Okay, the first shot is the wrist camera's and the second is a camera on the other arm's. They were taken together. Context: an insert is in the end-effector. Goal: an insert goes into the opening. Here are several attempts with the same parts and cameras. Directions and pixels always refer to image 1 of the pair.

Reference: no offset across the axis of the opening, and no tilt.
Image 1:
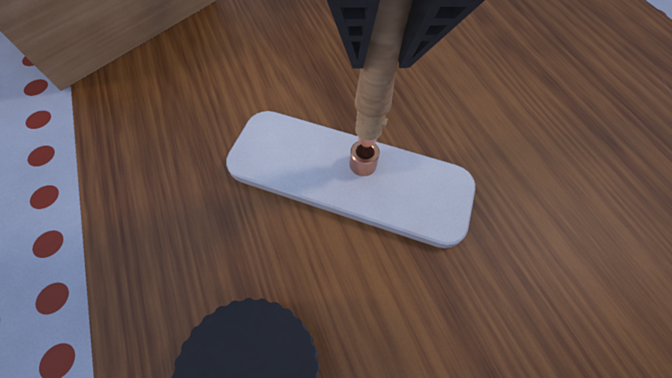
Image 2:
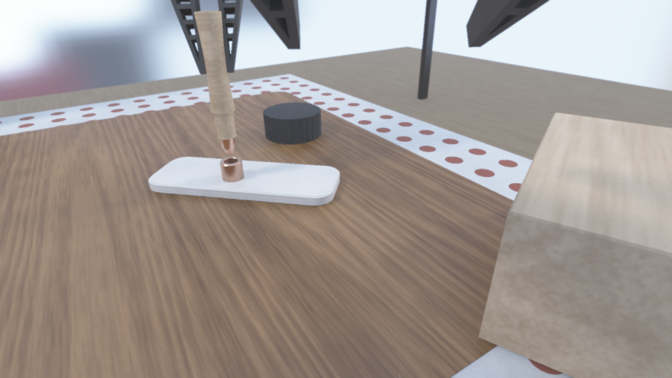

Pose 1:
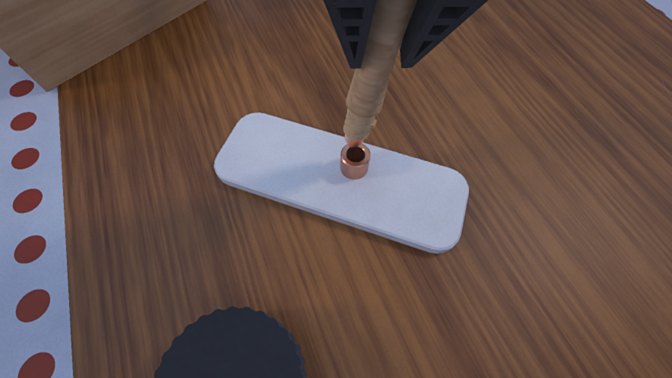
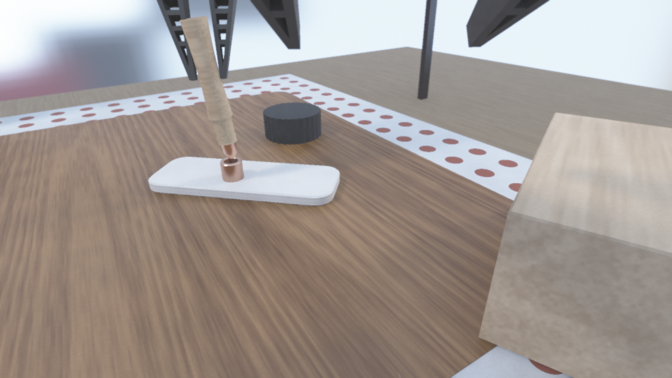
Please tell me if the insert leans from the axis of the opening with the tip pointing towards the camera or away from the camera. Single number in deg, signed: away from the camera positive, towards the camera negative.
-1
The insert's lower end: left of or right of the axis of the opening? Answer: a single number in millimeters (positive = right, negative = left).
-1.7
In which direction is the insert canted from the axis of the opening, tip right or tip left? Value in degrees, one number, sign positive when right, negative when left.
-6
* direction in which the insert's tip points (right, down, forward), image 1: [-0.12, 0.46, 0.88]
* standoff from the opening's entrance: 2.9 mm

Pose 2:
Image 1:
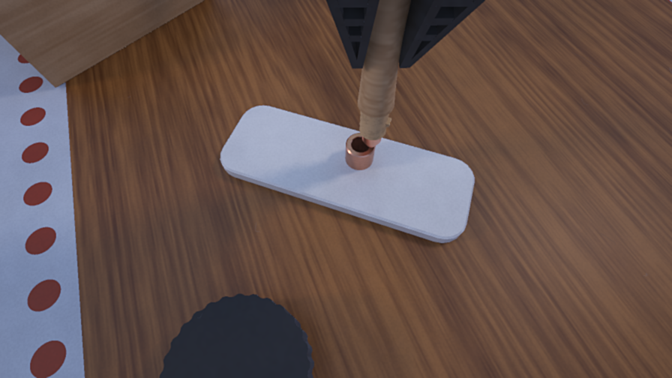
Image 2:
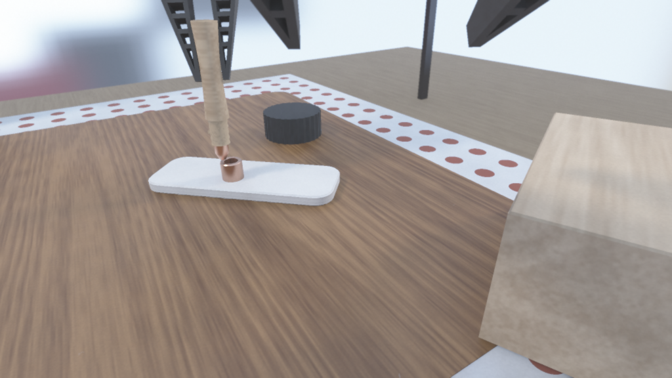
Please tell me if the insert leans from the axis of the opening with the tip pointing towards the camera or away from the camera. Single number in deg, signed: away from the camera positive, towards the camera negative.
0
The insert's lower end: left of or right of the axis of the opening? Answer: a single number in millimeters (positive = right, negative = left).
4.0
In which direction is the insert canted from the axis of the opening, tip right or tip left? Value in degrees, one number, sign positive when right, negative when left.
1
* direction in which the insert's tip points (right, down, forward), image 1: [0.03, 0.46, 0.89]
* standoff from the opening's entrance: 1.2 mm
